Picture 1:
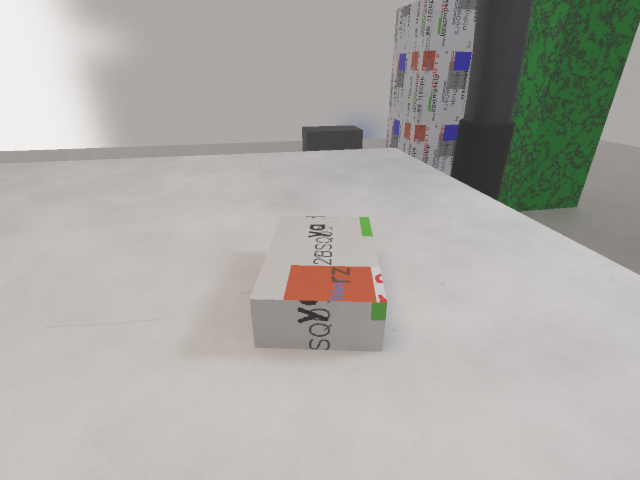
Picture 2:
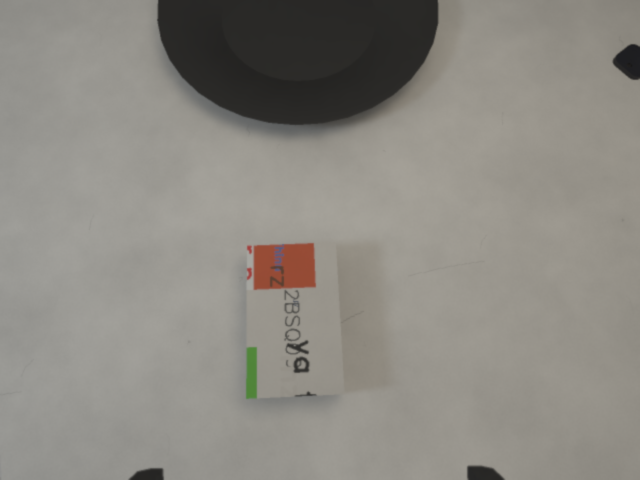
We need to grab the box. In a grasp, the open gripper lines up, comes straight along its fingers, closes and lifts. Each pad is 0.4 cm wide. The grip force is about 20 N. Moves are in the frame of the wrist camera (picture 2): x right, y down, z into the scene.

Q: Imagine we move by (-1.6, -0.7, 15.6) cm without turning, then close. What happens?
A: It's held firmly, and lifts cleanly.
